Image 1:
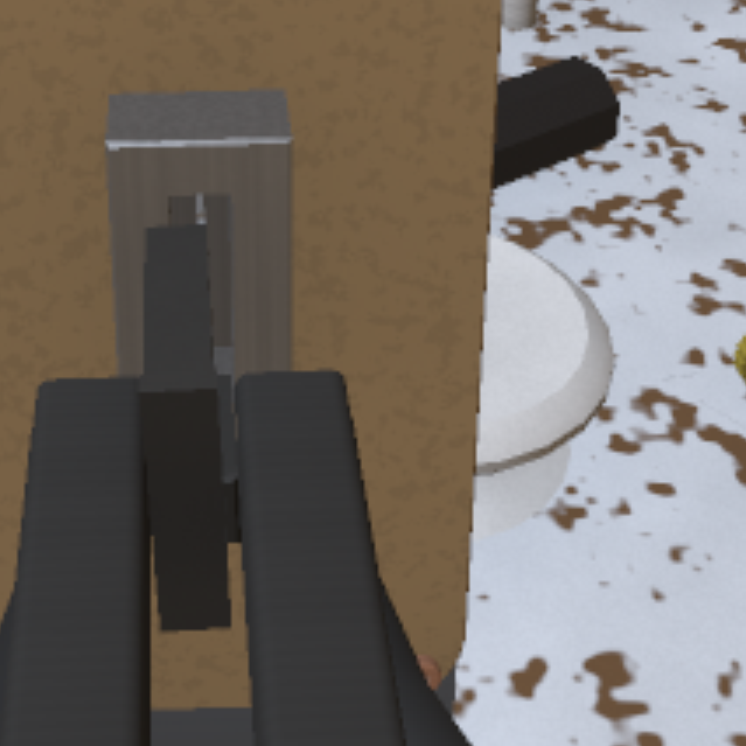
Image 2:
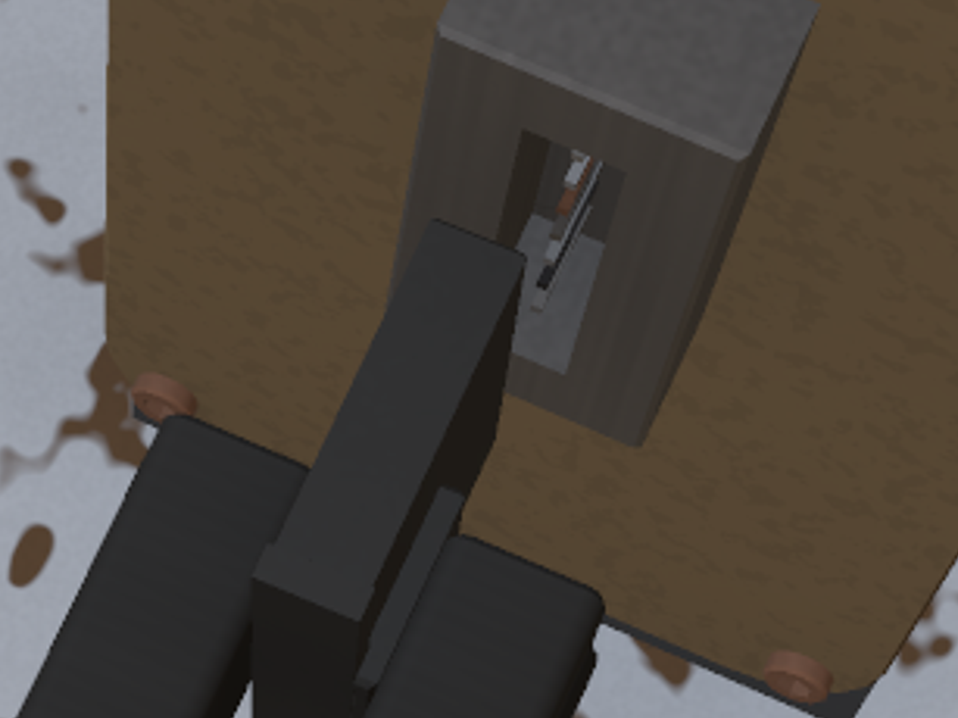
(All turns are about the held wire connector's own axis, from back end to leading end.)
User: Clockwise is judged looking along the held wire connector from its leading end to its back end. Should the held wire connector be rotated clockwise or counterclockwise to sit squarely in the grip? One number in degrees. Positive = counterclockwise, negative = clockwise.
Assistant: 2

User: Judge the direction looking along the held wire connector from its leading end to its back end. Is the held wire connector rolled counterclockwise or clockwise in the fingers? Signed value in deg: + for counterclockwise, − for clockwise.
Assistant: -2
